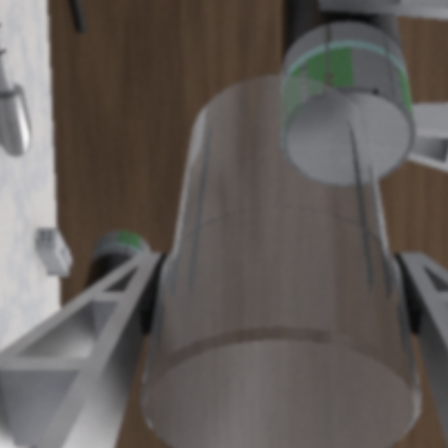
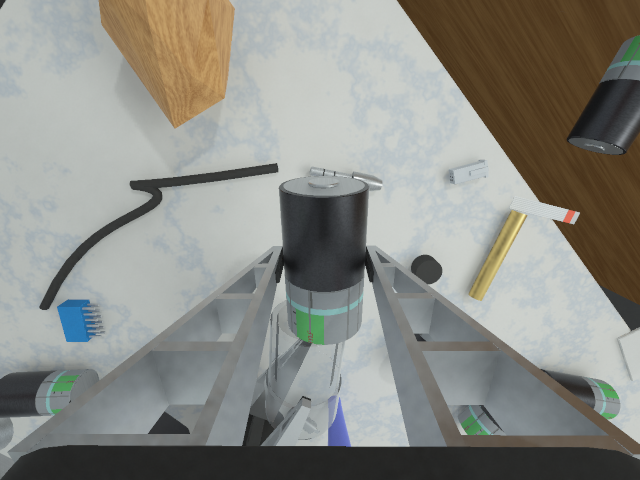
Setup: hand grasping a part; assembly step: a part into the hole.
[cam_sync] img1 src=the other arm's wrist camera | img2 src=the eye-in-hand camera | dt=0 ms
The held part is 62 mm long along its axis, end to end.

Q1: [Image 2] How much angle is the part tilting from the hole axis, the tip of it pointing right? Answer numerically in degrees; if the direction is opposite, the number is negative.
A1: 6
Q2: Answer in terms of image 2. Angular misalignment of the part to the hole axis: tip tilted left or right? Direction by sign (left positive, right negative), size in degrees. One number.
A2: -6
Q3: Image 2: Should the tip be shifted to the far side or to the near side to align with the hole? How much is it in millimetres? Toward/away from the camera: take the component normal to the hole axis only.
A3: Far side, 16 mm
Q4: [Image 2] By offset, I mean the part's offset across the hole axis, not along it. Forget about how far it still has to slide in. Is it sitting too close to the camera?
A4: Yes
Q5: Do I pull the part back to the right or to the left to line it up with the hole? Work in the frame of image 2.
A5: left
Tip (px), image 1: (348, 141)
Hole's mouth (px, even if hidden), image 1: (280, 153)
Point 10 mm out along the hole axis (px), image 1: (280, 126)
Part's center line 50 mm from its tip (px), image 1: (338, 22)
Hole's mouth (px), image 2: (309, 318)
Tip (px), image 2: (324, 318)
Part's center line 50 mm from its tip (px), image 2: (324, 213)
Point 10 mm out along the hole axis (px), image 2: (311, 302)
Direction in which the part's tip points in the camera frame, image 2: [0.01, 0.91, 0.41]
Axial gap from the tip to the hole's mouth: 13 mm
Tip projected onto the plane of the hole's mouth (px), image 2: (321, 342)
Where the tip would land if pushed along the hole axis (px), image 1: (352, 177)
